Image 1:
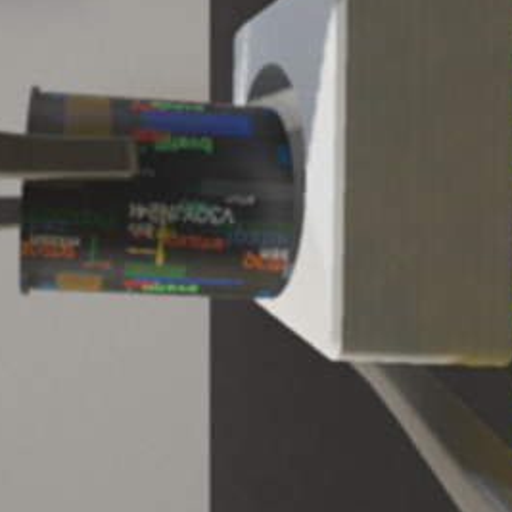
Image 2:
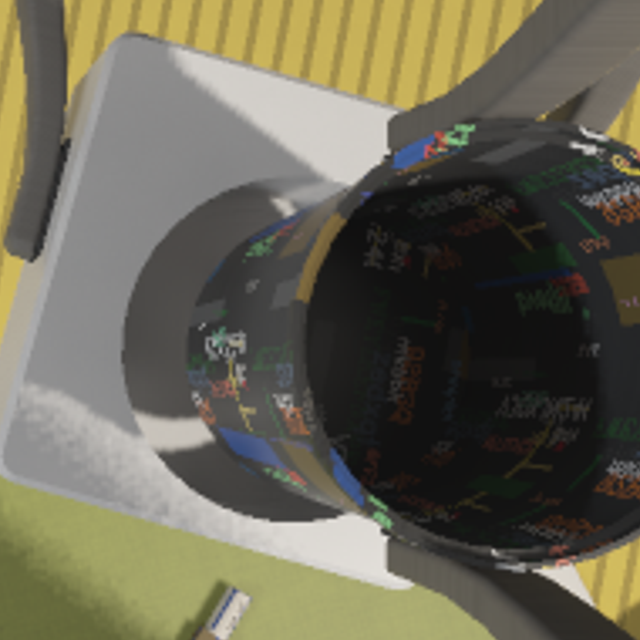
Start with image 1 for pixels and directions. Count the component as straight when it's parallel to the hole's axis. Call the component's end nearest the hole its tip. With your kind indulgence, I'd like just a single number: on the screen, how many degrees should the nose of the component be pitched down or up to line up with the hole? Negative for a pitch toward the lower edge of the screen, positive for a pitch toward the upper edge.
+2°
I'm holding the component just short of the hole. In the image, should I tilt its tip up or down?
Up
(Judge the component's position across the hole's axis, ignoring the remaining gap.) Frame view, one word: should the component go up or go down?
up
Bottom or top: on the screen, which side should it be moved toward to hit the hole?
top
